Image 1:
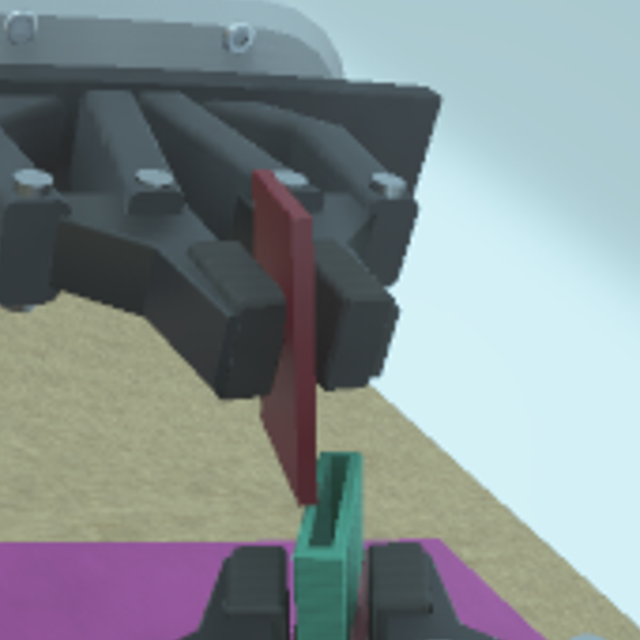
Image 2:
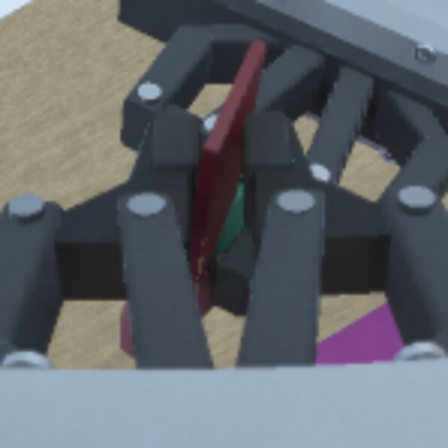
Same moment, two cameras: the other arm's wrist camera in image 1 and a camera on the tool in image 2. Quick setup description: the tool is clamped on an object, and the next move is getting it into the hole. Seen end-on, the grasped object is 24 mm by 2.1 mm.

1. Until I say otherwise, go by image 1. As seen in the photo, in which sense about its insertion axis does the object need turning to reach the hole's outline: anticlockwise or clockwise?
clockwise

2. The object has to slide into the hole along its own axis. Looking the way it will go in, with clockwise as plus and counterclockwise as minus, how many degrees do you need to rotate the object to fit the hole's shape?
+18°

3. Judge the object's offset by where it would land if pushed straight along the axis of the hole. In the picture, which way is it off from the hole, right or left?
left

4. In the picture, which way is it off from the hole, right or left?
left

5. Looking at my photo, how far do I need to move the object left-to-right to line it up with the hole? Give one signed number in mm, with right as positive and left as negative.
+4.9 mm

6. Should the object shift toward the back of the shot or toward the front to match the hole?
Toward the front

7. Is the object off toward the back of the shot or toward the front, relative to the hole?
Toward the back

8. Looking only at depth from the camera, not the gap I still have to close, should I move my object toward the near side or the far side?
Toward the near side.

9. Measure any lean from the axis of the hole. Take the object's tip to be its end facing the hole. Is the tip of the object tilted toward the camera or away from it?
away

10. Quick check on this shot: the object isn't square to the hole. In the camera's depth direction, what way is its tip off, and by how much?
Away from the camera, 3°

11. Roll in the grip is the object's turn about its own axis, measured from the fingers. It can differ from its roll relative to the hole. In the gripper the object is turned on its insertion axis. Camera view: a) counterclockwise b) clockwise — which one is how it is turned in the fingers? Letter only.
b
